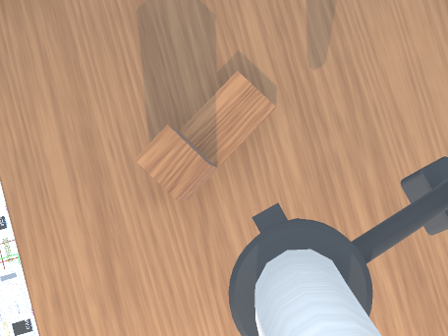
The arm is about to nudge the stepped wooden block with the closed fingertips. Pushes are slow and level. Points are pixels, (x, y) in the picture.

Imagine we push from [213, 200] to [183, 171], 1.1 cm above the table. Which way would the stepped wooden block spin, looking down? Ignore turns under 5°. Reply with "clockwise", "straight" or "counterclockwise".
clockwise
